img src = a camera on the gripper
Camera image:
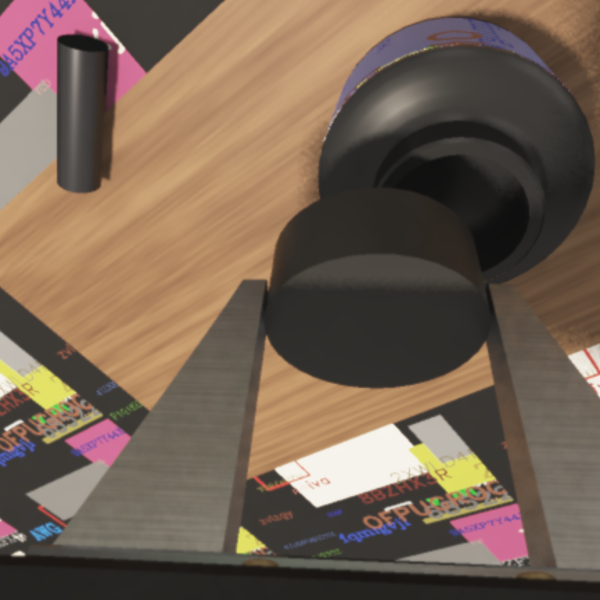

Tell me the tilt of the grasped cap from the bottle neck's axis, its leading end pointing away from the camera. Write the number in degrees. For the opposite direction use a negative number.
-13
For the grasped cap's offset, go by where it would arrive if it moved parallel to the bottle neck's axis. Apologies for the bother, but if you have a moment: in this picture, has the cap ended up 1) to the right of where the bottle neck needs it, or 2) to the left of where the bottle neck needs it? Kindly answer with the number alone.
2
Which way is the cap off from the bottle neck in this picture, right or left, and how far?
Left, 21 mm
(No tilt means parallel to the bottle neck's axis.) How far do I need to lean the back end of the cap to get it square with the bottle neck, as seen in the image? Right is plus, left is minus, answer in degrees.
-3°
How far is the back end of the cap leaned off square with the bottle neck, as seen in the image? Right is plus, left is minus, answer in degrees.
3°
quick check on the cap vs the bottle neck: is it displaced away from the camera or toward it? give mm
away from the camera, 4 mm
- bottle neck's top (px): (455, 220)
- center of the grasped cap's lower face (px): (373, 264)
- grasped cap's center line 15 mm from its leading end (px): (374, 312)
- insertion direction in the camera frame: [0.14, -0.53, 0.84]
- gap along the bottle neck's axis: 13 mm
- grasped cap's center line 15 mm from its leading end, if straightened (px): (369, 301)
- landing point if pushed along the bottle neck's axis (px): (375, 236)
